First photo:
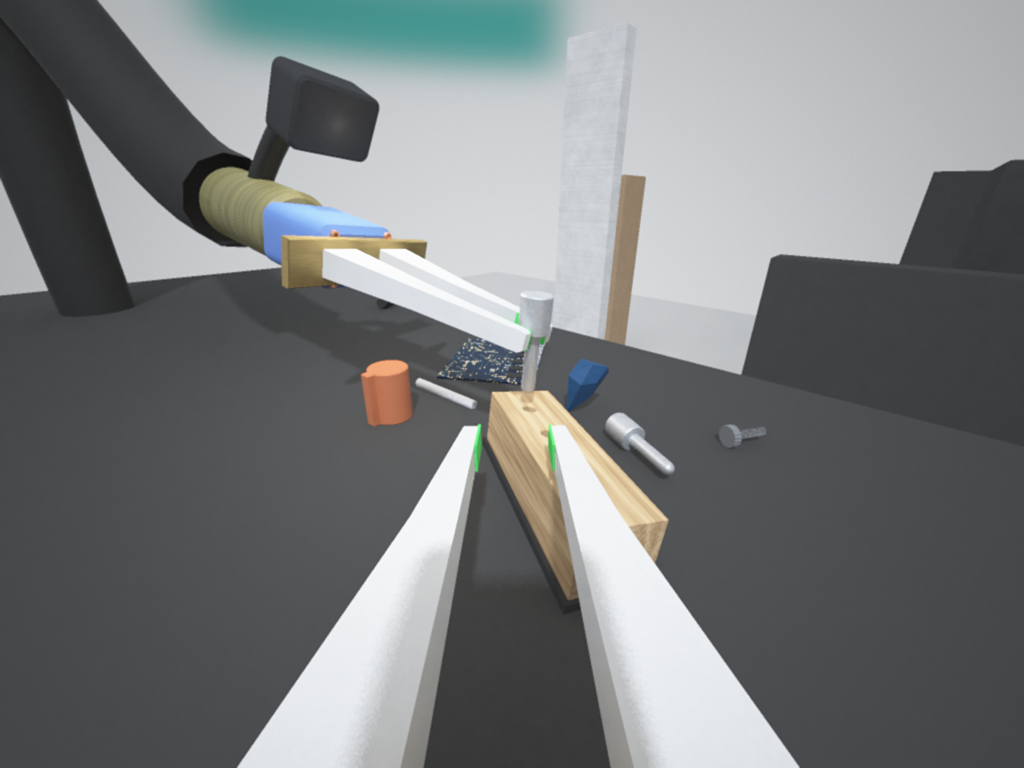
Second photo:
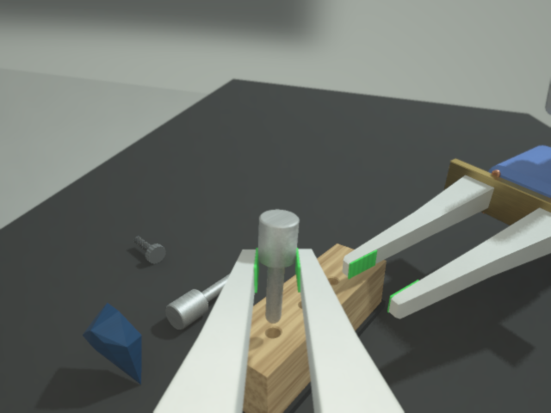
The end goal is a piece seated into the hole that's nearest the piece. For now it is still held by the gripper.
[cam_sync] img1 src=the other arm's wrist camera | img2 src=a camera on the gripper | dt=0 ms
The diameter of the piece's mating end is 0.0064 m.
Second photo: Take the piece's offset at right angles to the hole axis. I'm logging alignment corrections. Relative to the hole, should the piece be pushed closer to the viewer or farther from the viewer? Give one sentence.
It should be pushed farther from the viewer.
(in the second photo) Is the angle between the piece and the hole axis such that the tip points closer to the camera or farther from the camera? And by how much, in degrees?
0°
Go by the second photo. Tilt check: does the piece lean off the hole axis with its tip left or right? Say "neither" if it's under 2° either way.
left
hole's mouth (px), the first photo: (529, 408)
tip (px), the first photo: (527, 392)
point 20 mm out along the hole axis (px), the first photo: (535, 369)
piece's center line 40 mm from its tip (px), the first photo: (536, 309)
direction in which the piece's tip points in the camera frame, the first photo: [-0.08, 0.91, 0.42]
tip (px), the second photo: (272, 321)
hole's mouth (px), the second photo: (272, 331)
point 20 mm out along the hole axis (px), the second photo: (272, 291)
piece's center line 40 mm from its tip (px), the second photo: (278, 233)
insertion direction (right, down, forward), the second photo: [0.00, 0.91, 0.41]
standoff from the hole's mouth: 7.4 mm
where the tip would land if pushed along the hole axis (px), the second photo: (273, 336)
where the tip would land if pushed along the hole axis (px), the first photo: (525, 407)
